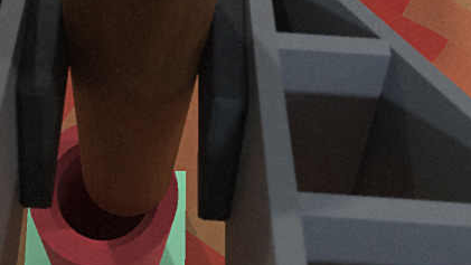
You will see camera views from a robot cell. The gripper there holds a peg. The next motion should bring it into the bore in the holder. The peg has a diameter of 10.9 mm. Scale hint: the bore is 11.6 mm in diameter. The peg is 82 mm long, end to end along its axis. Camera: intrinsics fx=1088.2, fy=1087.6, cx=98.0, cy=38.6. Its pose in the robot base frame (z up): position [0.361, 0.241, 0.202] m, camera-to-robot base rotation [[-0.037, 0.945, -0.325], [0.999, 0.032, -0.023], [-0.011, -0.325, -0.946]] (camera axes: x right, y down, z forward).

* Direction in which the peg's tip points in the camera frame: [0.01, 0.33, 0.95]
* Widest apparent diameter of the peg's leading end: 88 px
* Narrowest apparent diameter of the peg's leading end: 86 px
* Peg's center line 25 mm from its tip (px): [130, 120]

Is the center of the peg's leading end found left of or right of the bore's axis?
Right

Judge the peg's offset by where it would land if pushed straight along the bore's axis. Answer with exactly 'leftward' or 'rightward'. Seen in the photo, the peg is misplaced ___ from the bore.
rightward
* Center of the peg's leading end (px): [127, 172]
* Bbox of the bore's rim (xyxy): [56, 146, 149, 239]

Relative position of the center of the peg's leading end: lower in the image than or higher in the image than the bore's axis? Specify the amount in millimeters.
2.1 mm higher

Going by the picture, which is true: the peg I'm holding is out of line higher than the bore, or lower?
higher

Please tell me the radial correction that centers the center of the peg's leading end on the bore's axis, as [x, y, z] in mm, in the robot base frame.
[2.3, -2.9, 0.0]
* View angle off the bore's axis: 11°

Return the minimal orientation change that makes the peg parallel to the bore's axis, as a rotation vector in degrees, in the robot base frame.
[0, 0, 0]

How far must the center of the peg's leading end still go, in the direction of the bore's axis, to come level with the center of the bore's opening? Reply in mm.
Unclear from nearly end-on: about 0 to 10 mm. A look from the side would help.
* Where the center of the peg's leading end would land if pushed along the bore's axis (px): [126, 175]

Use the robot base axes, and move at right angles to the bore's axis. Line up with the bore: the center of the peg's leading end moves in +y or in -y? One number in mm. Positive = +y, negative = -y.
-2.9
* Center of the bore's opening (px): [103, 192]
